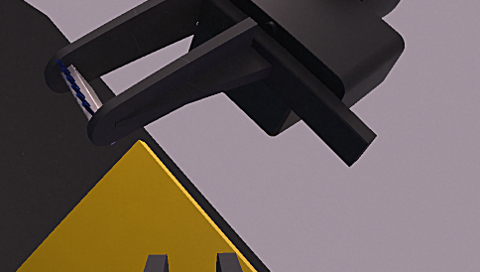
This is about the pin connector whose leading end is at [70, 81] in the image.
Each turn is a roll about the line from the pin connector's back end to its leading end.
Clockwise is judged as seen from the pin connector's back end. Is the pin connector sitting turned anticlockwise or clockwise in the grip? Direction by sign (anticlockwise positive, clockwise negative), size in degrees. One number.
+7
